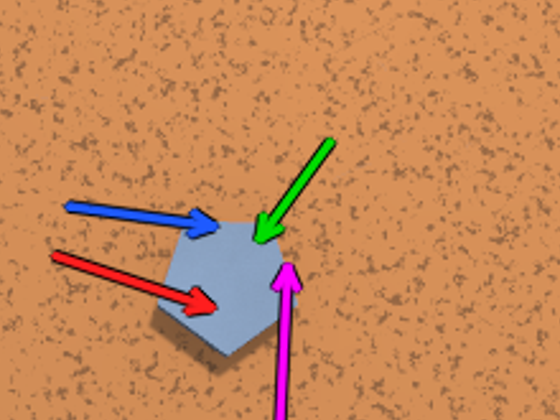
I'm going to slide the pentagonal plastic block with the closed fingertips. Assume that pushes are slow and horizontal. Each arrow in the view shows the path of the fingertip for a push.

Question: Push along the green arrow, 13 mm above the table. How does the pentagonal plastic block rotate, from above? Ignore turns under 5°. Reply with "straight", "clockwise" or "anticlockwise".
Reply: straight
